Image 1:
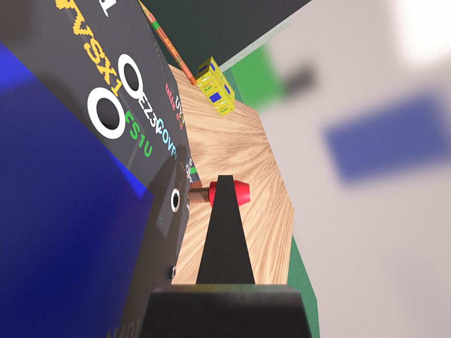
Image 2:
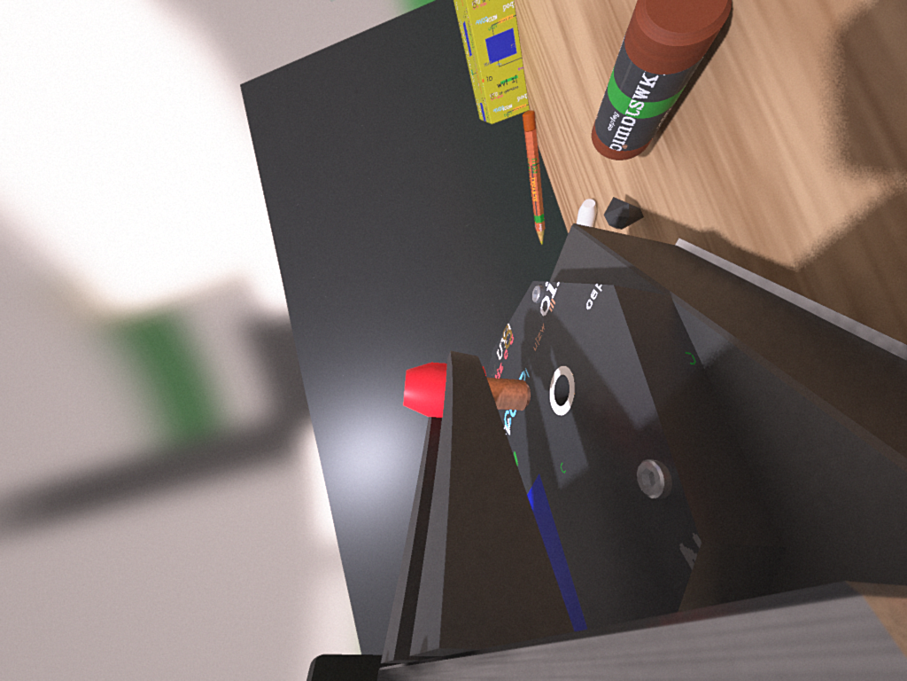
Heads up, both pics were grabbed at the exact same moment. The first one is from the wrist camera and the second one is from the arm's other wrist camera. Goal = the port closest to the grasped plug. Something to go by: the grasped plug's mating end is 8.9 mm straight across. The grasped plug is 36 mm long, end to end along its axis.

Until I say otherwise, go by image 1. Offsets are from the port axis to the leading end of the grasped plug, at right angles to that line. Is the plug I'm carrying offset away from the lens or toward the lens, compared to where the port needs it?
It's offset toward the lens.

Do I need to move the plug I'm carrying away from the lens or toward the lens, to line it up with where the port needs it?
I need to move it away from the lens.

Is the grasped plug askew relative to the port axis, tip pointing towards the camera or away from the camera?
Away

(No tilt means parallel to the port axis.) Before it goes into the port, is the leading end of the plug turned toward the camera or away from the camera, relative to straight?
away

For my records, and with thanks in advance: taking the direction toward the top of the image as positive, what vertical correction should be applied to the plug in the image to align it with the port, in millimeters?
-2.5 mm
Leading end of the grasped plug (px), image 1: [188, 195]
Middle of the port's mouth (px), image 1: [175, 200]
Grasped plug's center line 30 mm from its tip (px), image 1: [239, 193]
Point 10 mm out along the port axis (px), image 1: [191, 199]
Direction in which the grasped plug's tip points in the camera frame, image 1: [-0.99, 0.07, 0.11]
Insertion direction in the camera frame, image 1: [-1.00, 0.03, 0.06]
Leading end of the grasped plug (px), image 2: [526, 395]
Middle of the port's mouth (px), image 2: [561, 390]
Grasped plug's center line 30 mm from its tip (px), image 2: [425, 388]
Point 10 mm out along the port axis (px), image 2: [529, 386]
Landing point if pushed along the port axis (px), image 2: [555, 398]
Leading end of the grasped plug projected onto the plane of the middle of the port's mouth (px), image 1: [173, 196]

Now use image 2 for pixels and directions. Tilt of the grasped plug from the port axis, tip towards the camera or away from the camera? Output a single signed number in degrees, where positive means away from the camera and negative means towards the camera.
-2
